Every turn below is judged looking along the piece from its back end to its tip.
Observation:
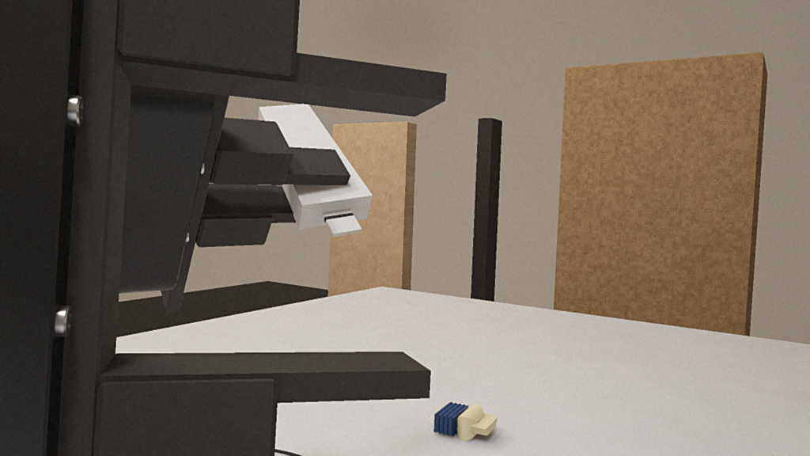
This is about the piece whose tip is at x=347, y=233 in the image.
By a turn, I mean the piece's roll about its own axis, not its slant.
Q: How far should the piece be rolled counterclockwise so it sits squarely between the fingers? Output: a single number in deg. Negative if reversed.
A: 10.2
